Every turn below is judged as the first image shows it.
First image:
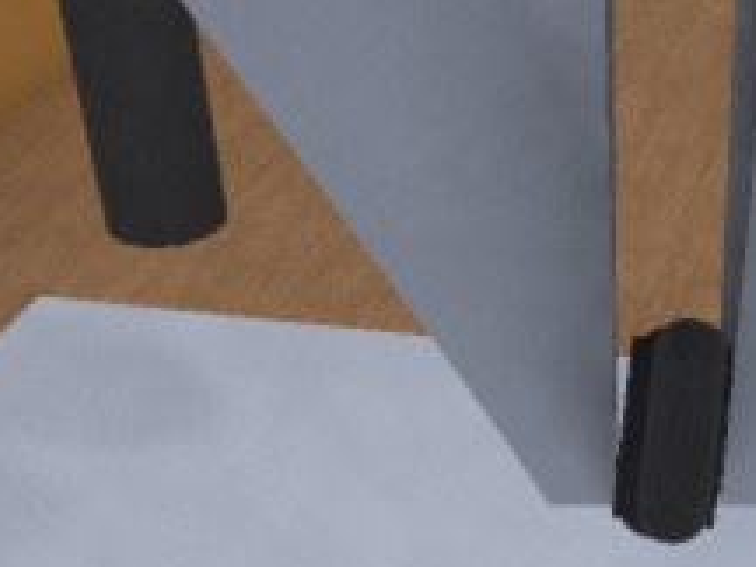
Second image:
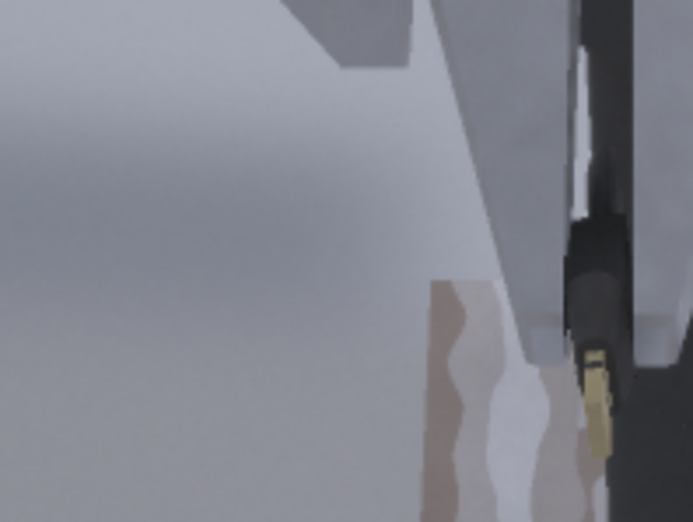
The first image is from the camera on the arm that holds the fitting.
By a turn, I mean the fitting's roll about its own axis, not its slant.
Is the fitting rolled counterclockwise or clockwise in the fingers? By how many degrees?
Clockwise, 7°
